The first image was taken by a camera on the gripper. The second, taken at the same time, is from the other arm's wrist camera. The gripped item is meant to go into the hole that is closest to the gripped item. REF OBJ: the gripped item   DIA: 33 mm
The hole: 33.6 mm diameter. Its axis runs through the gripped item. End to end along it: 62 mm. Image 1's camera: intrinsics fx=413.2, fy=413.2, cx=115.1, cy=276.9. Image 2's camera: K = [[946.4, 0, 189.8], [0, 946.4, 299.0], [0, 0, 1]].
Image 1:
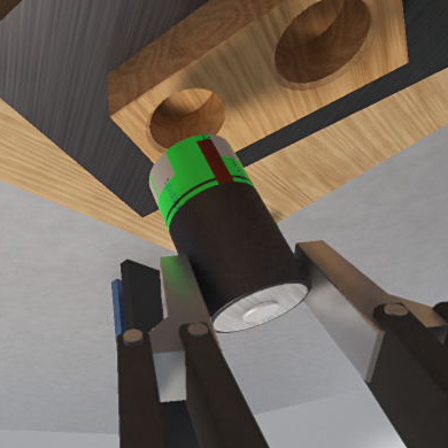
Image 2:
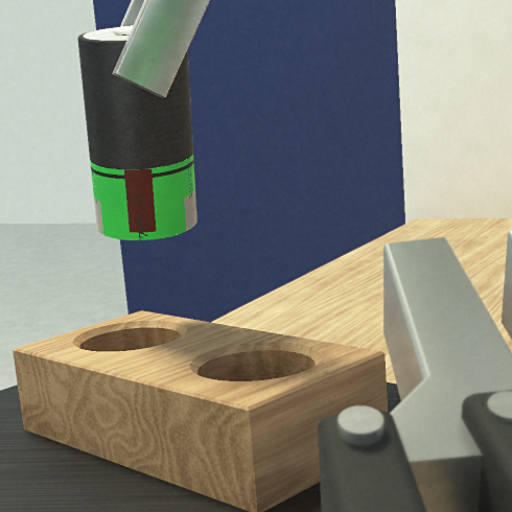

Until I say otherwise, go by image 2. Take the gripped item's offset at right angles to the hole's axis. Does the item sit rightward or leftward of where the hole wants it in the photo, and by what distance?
Rightward, 9.5 mm
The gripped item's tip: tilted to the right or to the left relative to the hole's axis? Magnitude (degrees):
Left, 1°
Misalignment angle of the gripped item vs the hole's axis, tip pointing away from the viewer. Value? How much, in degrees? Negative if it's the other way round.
11
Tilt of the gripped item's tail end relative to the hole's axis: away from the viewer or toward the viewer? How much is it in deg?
Toward, 11°
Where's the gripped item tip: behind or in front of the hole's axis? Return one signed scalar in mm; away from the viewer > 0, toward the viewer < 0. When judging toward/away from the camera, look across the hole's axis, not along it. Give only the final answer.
6.6
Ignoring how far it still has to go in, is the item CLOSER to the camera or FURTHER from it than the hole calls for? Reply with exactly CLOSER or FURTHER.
FURTHER
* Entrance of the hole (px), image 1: (187, 125)
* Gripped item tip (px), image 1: (190, 169)
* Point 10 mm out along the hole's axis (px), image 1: (191, 141)
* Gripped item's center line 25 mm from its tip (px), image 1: (215, 219)
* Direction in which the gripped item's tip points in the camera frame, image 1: [-0.26, -0.83, 0.49]
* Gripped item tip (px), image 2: (147, 224)
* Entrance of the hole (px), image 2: (129, 335)
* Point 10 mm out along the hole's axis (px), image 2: (126, 305)
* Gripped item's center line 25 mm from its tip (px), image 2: (141, 149)
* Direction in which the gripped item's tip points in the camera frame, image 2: [0.06, 0.92, 0.40]
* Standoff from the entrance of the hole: 35.0 mm
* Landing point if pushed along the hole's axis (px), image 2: (157, 327)
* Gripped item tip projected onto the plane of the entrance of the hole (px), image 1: (176, 107)
